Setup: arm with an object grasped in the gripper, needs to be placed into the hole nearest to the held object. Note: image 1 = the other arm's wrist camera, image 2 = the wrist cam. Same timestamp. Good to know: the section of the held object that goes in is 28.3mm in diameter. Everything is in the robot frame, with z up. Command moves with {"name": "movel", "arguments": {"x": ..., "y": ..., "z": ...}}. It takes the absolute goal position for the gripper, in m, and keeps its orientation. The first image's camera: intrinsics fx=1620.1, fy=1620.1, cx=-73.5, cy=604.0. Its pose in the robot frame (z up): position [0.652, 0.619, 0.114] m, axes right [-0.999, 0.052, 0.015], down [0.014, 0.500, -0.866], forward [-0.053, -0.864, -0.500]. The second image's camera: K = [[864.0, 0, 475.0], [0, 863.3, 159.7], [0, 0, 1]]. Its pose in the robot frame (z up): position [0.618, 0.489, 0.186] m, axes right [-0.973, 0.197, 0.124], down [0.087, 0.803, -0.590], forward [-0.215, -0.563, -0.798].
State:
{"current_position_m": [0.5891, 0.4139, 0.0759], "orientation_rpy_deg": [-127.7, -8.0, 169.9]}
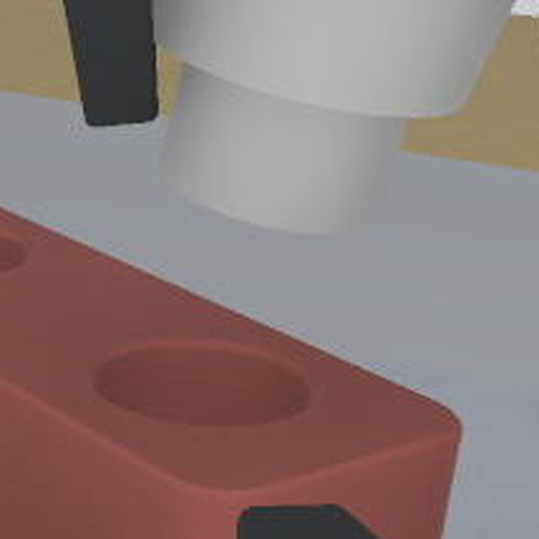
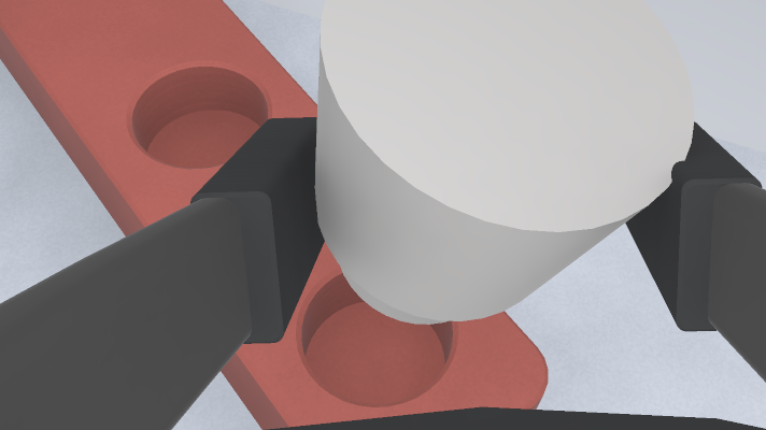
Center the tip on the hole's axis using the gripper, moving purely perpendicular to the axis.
{"name": "movel", "arguments": {"x": 0.5952, "y": 0.4162, "z": 0.0759}}
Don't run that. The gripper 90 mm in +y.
{"name": "movel", "arguments": {"x": 0.5891, "y": 0.5039, "z": 0.0759}}
